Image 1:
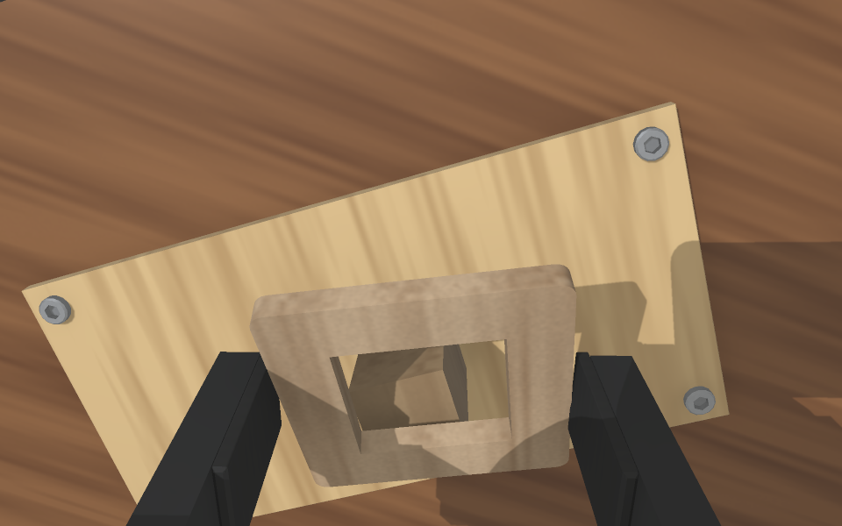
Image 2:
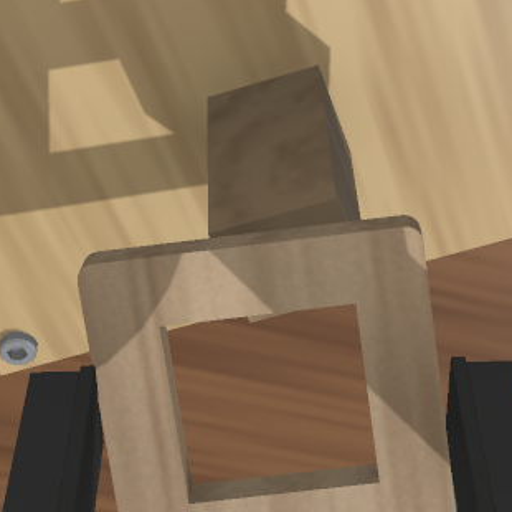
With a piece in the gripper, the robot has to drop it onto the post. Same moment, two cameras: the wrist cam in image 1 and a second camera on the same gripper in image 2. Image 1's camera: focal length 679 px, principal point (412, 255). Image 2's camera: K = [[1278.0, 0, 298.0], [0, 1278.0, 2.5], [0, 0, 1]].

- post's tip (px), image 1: (409, 422)
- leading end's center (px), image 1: (426, 378)
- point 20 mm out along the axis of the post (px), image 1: (401, 507)
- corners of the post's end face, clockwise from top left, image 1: (347, 392), (442, 369), (469, 451), (378, 471)
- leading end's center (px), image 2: (272, 388)
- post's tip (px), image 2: (291, 262)
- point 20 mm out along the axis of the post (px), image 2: (302, 391)
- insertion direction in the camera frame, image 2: [-0.06, -0.53, 0.84]
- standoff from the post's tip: 8.0 mm
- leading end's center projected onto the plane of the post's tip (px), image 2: (269, 339)
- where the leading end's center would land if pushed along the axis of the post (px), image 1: (428, 352)

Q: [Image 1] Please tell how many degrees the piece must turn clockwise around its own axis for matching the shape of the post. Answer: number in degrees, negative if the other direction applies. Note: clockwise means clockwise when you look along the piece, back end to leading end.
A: -10

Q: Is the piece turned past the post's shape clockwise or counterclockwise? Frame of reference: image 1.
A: clockwise

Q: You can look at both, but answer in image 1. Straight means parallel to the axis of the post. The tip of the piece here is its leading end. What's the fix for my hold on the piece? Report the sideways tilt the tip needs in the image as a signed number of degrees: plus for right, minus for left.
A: 6°

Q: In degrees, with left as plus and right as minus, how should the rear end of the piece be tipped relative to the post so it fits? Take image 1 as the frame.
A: +6°

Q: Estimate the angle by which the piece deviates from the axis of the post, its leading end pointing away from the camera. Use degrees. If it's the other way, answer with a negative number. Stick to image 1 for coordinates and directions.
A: -21

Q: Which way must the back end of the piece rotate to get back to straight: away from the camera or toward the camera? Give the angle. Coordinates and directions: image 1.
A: Toward the camera, 21°

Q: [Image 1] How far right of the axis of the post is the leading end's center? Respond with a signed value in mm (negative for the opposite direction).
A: 2.0

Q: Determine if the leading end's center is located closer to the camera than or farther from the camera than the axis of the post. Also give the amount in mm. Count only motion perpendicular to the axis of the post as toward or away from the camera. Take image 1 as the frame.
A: closer, 13.3 mm

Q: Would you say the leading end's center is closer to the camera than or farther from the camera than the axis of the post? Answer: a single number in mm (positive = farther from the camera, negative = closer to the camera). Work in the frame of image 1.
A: -13.3

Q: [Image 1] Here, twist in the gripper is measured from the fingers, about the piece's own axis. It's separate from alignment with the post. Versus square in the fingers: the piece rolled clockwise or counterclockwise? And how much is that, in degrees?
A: counterclockwise, 7 degrees

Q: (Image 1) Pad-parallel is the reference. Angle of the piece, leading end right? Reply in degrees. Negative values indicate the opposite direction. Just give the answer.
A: -2
